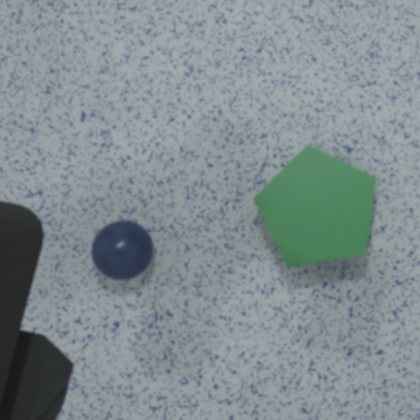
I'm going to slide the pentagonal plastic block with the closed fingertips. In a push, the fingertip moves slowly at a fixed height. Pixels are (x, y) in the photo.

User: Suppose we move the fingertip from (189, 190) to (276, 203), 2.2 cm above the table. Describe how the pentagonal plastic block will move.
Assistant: It slides along with almost no turn.
